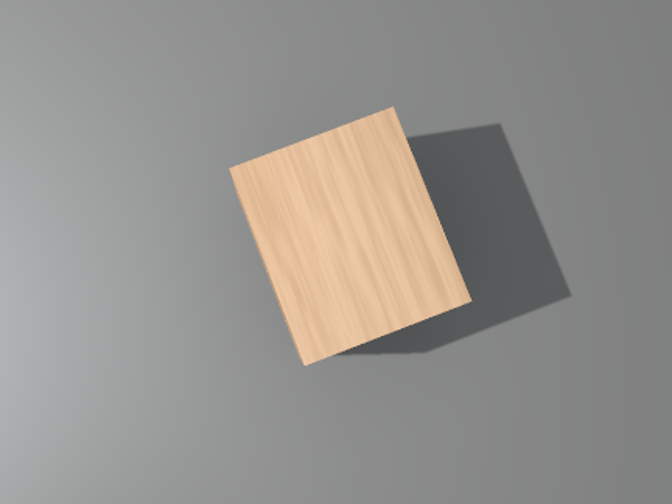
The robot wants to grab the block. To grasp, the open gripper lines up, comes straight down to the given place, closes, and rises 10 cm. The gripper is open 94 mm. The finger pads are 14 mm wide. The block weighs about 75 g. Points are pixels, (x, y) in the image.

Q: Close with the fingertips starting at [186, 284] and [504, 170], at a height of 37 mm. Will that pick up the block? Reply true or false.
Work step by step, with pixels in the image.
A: Way in: clear.
The fingers overlap it by 11 mm from their tips.
Width at the pads: 46 mm
Once gripped, the pads press on it head-on.
Weight: about 75 g
Center of mass: [341, 241], 3 mm horizontally from the middle of where it's gripped
The pads can hold that.
Answer: true
